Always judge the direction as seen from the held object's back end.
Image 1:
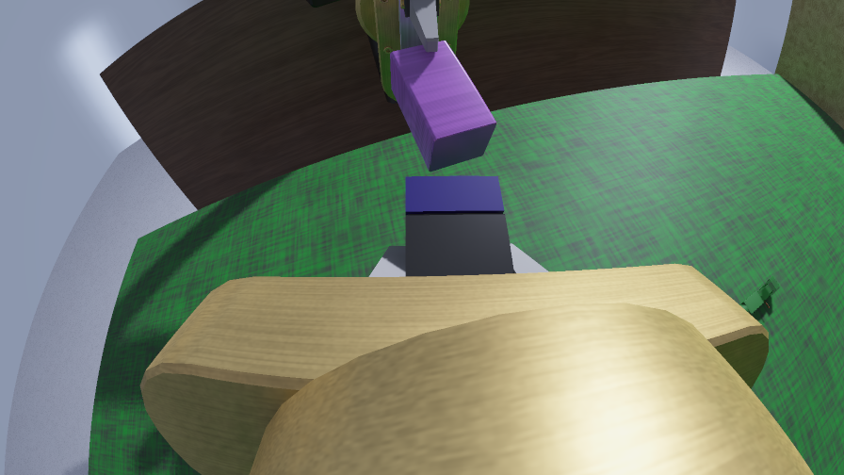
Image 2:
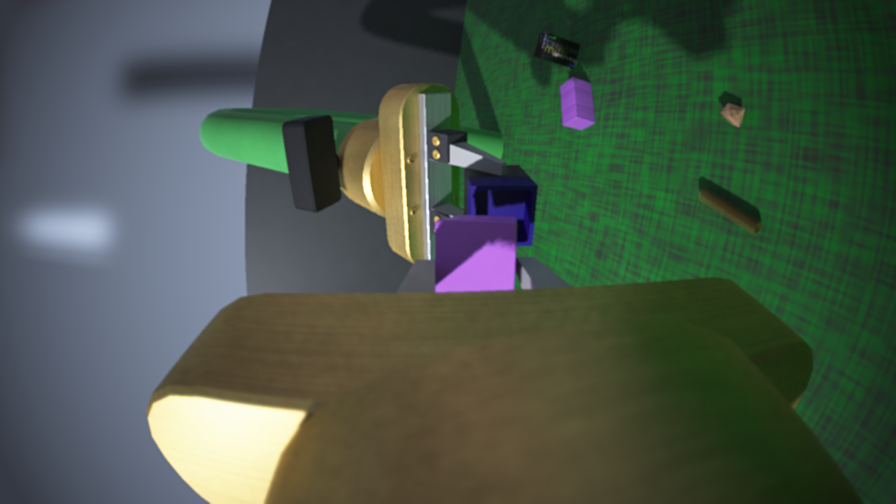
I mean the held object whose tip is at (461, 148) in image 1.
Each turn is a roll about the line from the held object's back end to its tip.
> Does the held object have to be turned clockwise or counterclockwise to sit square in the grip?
counterclockwise

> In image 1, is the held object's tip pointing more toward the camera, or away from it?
toward
